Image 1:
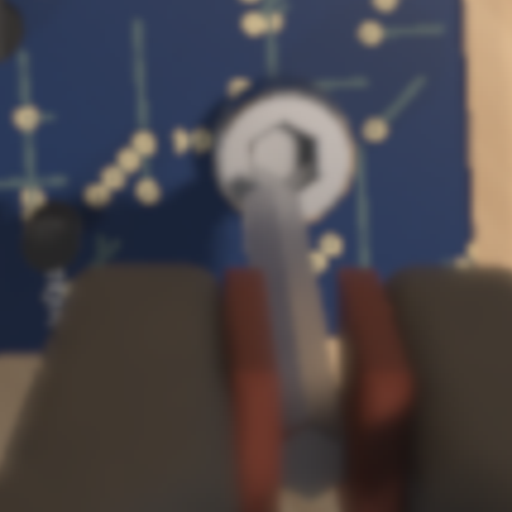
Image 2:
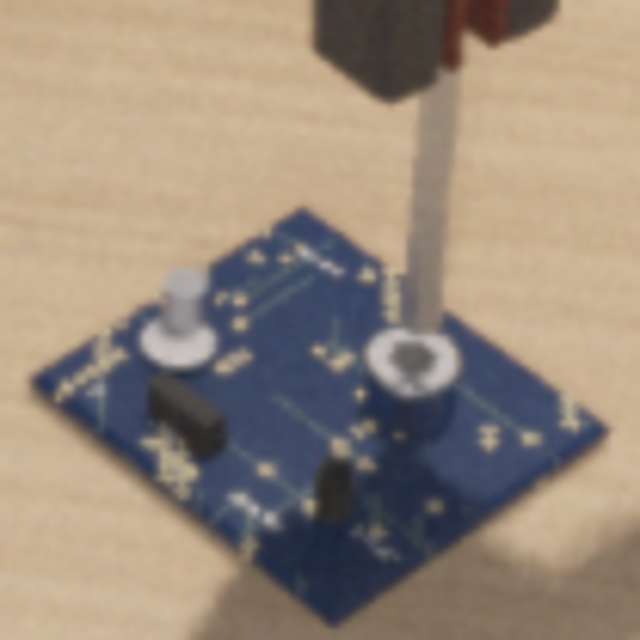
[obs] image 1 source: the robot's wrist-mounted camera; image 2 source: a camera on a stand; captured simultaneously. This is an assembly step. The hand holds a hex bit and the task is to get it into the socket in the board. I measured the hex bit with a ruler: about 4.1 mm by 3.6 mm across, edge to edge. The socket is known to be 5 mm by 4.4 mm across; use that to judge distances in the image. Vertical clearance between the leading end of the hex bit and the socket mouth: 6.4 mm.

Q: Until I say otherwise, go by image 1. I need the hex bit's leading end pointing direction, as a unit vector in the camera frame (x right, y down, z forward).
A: [0.01, -0.14, 0.99]
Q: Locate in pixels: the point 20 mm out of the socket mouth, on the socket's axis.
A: (301, 238)
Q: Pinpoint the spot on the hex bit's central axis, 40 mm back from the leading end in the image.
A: (302, 421)
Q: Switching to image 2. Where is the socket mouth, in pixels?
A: (413, 358)
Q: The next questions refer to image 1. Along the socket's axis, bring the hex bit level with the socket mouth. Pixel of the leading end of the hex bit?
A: (268, 185)
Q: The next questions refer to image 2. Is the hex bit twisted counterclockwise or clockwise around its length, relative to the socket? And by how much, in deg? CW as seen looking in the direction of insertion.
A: Clockwise, 3 degrees
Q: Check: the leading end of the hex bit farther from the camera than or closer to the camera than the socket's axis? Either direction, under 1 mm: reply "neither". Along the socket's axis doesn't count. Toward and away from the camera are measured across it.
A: Closer
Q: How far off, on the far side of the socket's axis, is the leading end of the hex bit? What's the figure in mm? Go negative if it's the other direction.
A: -2.1
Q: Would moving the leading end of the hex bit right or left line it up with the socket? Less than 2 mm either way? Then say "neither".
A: neither
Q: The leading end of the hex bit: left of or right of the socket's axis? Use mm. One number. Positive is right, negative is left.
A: 0.5
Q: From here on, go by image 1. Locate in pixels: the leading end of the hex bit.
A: (272, 209)
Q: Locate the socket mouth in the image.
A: (285, 159)
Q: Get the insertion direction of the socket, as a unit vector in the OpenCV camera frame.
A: [0.00, -0.13, 0.99]
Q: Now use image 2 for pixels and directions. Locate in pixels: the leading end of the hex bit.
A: (420, 325)
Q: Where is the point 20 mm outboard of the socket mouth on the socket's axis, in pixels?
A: (425, 208)
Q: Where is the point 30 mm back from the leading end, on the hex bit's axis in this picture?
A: (439, 96)
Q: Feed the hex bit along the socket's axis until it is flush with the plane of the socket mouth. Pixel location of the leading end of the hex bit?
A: (416, 373)
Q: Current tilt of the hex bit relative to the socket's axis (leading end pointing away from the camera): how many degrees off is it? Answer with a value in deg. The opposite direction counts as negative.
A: 0
